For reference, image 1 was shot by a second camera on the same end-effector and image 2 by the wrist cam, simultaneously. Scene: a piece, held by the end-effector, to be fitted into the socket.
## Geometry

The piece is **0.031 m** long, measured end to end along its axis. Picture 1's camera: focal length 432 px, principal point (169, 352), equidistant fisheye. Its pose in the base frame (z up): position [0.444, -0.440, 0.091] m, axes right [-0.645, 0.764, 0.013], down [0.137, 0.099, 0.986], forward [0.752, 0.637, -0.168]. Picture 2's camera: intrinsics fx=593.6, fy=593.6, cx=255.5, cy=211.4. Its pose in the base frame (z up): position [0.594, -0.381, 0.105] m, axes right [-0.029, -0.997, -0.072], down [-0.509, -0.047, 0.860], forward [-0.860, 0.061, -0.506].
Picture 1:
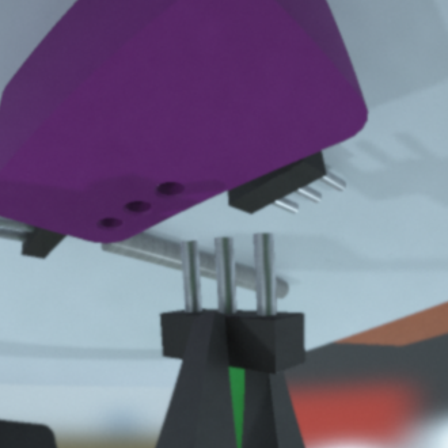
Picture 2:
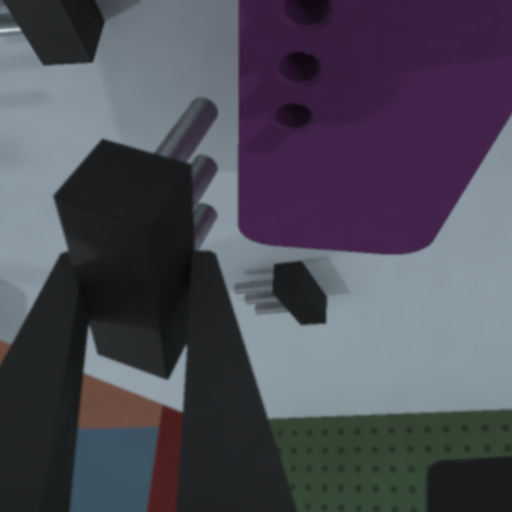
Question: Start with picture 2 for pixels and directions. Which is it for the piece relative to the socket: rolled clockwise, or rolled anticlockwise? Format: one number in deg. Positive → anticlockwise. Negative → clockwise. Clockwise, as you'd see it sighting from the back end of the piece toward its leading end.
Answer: 2
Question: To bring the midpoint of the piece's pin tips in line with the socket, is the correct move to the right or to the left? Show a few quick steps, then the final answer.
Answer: Leading end at (205, 165), socket at (299, 70)
Gap along the axis ≈ 9.0 mm
Pushed straight in, it lands at (211, 124)
Its miss has a component of 81.9 px to the left
Scale that way ≈ 5.85 px/mm
Offset = 81.9 / 5.85 = 14.0 mm
Answer: right
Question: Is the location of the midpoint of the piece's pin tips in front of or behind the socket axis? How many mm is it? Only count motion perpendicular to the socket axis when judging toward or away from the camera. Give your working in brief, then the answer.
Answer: Picture 2: leading end at (205, 165), socket at (299, 70)
Picture 1: leading end at (223, 237), socket at (138, 208)
Let g be the gap along the axis, d the offset away from picture 2's camera, and s the offset to the right in picture 2
s ≈ -14.0 mm
In picture 2 it looks 16.6 mm out along the axis: 0.72 g + 0.69 d + 0.07 s = 16.6
In picture 1 it looks 6.6 mm out along the axis: 0.88 g - 0.36 d - 0.32 s = 6.6
Solving: g = 9.0 mm, d = 16.1 mm
Answer: behind, 16.1 mm
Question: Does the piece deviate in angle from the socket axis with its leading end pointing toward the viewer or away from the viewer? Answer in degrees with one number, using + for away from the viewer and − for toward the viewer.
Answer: 12
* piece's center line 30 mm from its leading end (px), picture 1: (229, 355)
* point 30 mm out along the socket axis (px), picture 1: (137, 321)
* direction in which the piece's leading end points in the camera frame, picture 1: [-0.06, -0.98, -0.19]
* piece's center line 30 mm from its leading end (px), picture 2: (121, 296)
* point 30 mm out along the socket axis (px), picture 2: (291, 236)
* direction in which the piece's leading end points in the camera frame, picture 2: [0.34, -0.67, 0.66]
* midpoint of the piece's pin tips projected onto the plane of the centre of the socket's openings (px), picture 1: (221, 206)
